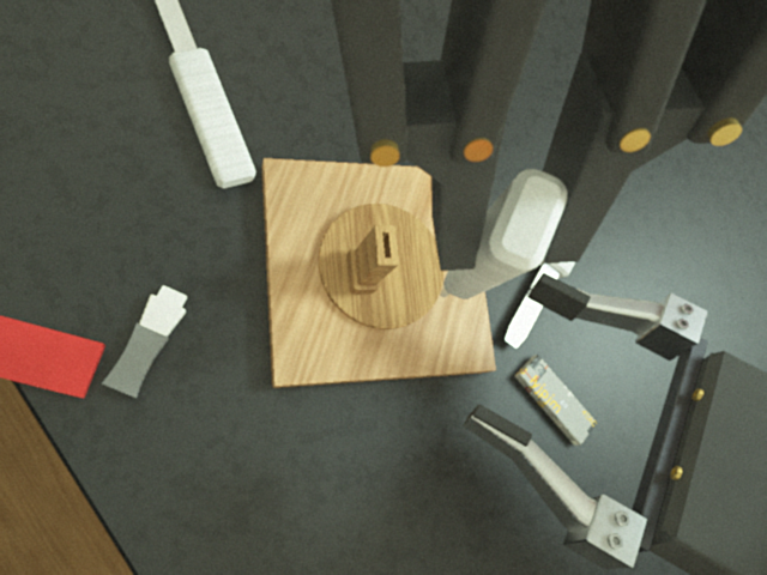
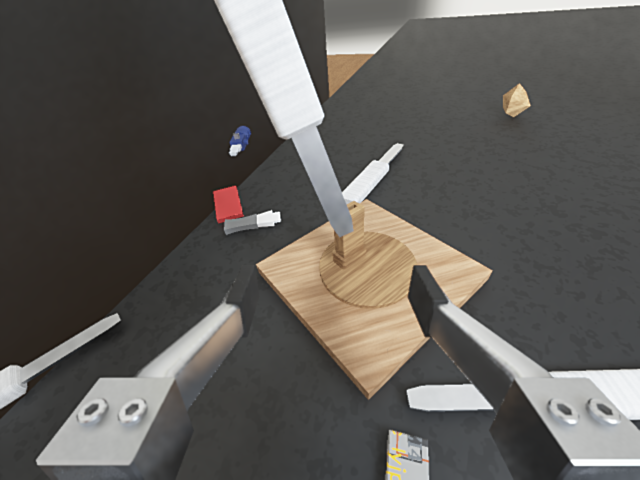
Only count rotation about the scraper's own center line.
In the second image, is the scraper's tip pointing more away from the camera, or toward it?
Away
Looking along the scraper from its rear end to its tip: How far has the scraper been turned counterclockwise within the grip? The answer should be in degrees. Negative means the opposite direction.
-27
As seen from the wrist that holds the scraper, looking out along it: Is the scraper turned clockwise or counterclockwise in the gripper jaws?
Clockwise
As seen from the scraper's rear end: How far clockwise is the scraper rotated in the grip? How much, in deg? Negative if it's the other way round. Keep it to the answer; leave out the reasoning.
27
